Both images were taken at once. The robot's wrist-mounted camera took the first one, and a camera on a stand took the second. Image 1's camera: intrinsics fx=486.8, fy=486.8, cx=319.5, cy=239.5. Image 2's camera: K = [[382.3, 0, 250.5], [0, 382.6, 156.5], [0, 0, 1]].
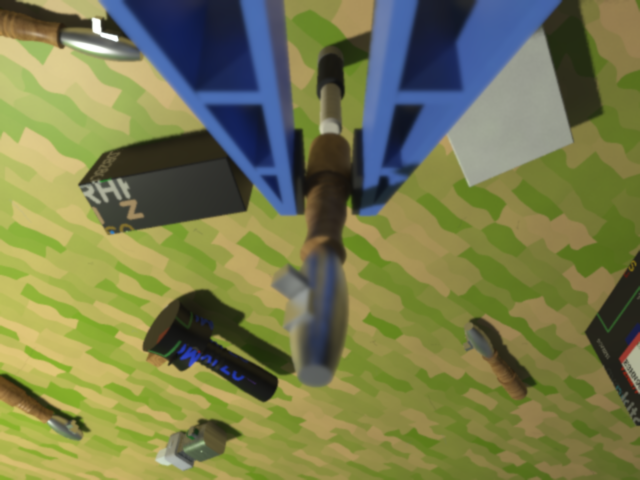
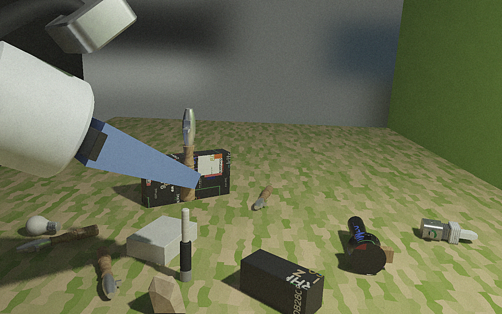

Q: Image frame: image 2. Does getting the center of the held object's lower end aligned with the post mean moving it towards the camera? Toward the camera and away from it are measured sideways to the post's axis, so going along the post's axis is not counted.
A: yes
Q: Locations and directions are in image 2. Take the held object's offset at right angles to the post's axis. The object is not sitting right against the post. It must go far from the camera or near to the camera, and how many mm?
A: Near to the camera, by 1.0 mm.
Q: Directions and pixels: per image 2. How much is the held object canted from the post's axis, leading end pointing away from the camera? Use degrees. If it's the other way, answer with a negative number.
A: 2
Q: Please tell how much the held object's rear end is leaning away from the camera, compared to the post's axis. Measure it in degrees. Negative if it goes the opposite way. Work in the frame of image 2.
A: -2
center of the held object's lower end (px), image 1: (330, 151)
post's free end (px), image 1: (330, 130)
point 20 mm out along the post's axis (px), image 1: (331, 159)
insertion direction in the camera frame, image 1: [0.02, -0.61, 0.79]
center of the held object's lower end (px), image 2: (187, 198)
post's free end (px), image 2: (185, 208)
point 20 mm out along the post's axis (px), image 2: (185, 188)
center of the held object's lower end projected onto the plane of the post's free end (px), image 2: (187, 208)
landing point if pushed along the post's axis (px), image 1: (330, 136)
